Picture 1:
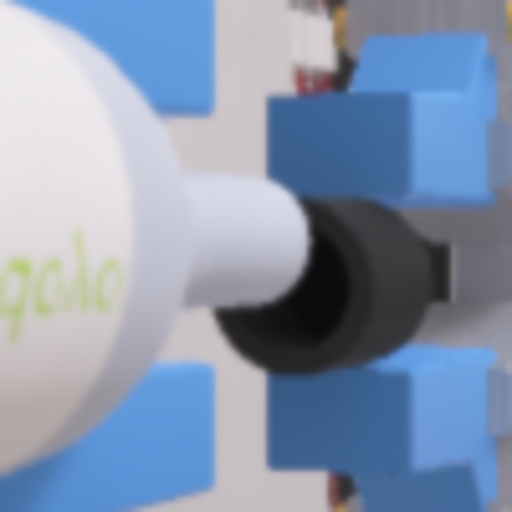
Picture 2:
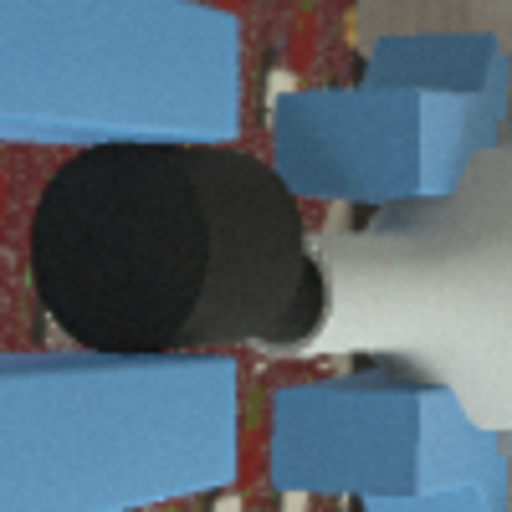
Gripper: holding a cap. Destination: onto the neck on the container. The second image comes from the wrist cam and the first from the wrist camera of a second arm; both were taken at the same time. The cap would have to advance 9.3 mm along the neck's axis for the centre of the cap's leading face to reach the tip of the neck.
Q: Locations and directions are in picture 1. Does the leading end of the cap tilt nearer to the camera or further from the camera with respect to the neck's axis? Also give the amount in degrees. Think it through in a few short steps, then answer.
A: Leading end at (289, 286)
10 mm back along its center line: (332, 283)
If it were straight, that would be at (330, 285)
The difference has a component of 1.1 px nearer to the camera
At about 10.34 px/mm, that's 1.1 / 10.34 = 0.1 mm
Its rear end leans asin(0.1 / 10) = 1° that way, so its leading end points further from the camera
So: further, 1°
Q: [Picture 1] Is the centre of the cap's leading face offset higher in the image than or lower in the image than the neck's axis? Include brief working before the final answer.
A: Leading end at (289, 286), neck at (249, 241)
Gap along the axis ≈ 9.3 mm
Pushed straight on, it lands at (246, 288)
Its miss has a component of 47.7 px toward the bottom of the picture
Scale that way ≈ 12.2 px/mm
Offset = 47.7 / 12.2 = 3.9 mm
So: lower
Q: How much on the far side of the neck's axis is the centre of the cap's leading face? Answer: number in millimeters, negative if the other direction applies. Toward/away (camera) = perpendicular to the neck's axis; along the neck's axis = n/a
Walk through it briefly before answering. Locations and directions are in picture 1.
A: Picture 1: leading end at (289, 286), neck at (249, 241)
Picture 2: leading end at (219, 246), neck at (279, 294)
Let g be the gap along the axis, d the offset away from picture 1's camera, and s the offset downward in picture 1
s ≈ 3.9 mm
In picture 1 it looks 3.5 mm out along the axis: 0.4 g - 0.92 d + 0.03 s = 3.5
In picture 2 it looks 4.6 mm out along the axis: 0.48 g + 0.87 d - 0.05 s = 4.6
Solving: g = 9.3 mm, d = 0.4 mm
So: 0.4
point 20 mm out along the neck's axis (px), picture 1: (336, 242)
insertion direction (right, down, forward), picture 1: [-0.45, 0.00, -0.89]
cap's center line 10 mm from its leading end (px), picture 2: (152, 247)
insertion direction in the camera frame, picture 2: [0.55, 0.01, 0.83]
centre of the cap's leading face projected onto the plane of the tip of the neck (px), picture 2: (276, 247)
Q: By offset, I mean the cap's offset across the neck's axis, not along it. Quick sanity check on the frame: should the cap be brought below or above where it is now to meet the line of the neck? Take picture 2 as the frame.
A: Below
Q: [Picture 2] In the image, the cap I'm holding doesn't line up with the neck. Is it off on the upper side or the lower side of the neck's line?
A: upper
